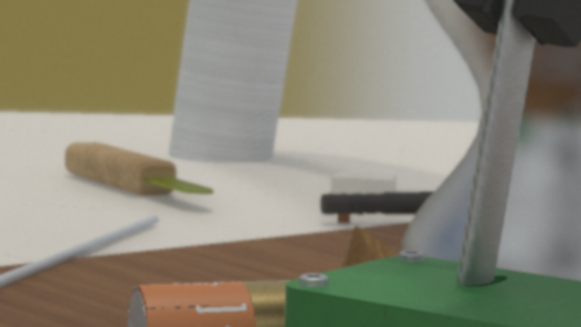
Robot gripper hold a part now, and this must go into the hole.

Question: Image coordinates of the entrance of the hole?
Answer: [486, 280]
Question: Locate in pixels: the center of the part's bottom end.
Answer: [475, 280]
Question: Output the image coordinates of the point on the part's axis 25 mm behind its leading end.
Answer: [495, 158]
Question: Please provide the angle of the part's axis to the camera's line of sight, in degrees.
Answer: 79
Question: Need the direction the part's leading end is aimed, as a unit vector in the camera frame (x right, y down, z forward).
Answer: [-0.17, 0.97, 0.15]
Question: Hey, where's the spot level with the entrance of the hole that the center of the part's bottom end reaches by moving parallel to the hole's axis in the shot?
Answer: [475, 283]
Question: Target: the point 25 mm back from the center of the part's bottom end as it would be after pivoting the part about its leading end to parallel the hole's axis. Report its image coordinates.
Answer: [481, 156]
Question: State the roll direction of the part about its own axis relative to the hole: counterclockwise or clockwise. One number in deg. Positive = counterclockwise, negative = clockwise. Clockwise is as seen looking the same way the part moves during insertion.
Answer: 5
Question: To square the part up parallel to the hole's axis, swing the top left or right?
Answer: left
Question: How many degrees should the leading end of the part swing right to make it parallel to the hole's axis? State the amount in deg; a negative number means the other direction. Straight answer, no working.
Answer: 7
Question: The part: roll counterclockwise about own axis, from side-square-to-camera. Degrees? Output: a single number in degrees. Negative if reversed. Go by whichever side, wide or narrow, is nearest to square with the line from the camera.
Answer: -23
